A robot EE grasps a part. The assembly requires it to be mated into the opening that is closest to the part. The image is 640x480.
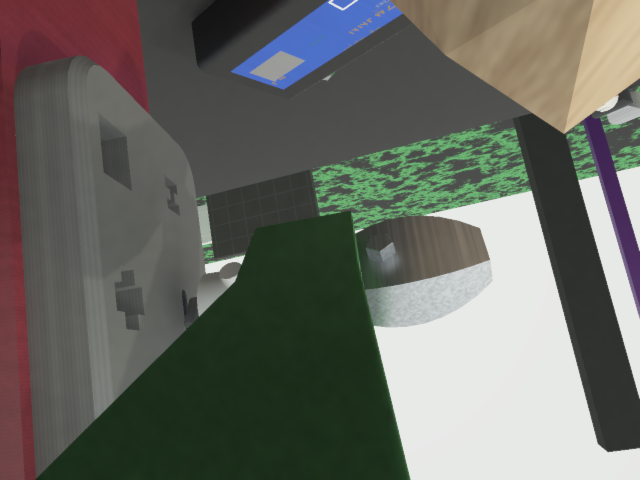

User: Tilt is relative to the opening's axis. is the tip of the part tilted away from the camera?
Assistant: yes
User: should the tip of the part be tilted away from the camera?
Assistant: no
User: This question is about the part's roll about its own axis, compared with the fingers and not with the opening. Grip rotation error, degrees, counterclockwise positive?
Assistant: +17°
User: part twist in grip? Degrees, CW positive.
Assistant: -17°
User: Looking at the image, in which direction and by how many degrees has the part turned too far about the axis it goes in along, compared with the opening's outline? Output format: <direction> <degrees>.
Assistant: clockwise 38
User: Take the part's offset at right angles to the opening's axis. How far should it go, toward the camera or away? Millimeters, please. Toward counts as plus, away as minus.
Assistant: -1.8 mm
